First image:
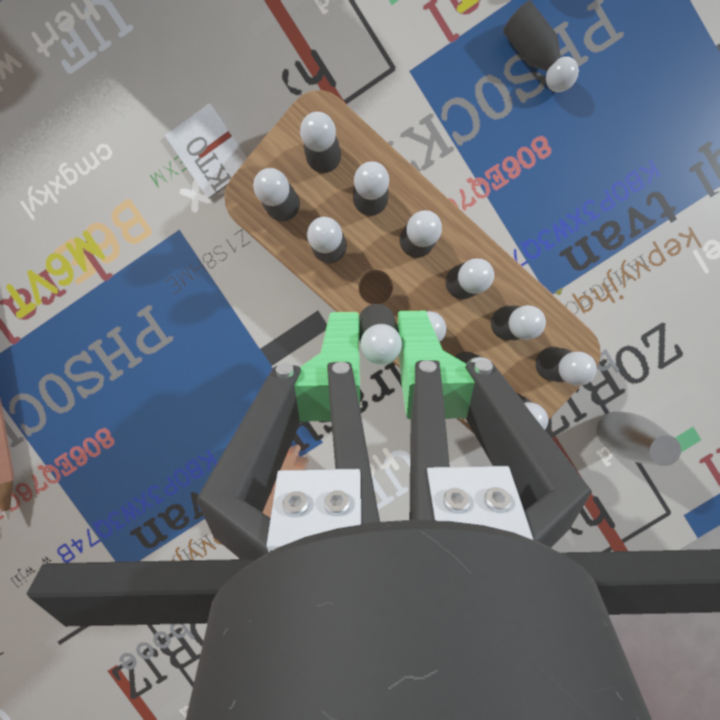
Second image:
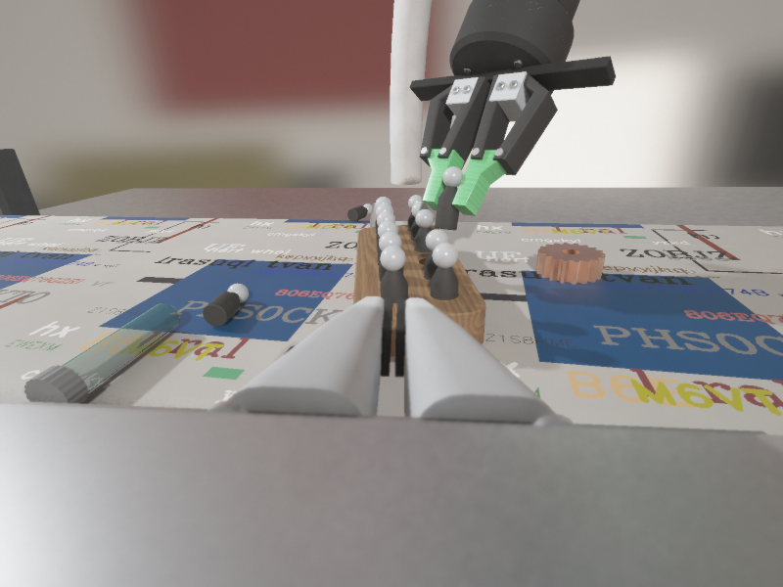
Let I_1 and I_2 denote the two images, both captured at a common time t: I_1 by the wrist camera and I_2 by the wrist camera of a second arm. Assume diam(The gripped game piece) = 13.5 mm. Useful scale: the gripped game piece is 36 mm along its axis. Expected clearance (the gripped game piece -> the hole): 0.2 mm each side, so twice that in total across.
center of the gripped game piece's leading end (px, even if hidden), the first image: (376, 321)
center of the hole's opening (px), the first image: (375, 287)
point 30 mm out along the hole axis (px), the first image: (378, 279)
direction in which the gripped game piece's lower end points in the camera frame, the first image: [-0.01, -0.31, 0.95]
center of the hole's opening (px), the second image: (430, 261)
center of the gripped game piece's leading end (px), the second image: (445, 228)
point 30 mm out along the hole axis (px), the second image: (430, 212)
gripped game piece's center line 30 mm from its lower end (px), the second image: (452, 177)
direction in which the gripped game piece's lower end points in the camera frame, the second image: [-0.11, 0.96, 0.25]
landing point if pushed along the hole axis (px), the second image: (445, 255)
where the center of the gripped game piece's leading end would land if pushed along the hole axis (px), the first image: (375, 322)
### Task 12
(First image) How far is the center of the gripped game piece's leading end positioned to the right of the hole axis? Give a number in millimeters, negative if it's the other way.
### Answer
-0.2
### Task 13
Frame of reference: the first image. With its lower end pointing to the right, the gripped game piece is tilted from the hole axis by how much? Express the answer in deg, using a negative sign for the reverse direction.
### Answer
-1
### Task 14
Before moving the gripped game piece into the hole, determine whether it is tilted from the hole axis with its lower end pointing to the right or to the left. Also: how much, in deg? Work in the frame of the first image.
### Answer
left, 1 deg
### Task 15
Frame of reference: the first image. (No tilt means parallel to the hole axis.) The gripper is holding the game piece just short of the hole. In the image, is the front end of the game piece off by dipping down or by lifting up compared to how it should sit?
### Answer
up
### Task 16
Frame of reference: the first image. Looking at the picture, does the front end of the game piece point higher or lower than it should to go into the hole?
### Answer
higher
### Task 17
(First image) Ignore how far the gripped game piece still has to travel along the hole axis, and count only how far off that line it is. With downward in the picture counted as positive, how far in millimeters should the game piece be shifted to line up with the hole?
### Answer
-14.0 mm
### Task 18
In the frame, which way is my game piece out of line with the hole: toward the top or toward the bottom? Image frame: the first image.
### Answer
bottom
